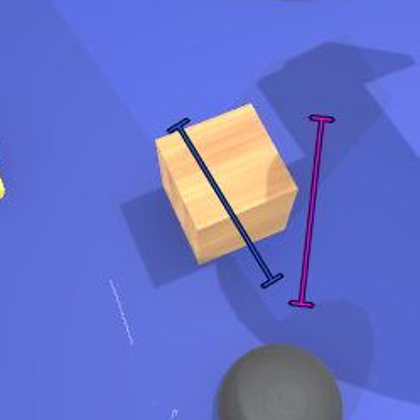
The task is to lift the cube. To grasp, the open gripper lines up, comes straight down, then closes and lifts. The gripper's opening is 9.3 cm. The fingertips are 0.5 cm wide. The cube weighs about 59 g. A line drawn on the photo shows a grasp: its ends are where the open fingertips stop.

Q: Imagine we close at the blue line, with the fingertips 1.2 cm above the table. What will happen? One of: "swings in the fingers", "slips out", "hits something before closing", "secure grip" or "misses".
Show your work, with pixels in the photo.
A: Open fingertips: [178, 125] and [272, 280]
Way in: clear.
The fingers overlap it by 3.4 cm from their tips.
Width at the pads: 4.5 cm
Once gripped, the pads press on it about 5° from head-on.
Weight: about 59 g
Center of mass: [224, 187], 0.1 cm horizontally from the middle of where it's gripped
The pads can hold that.
Answer: secure grip
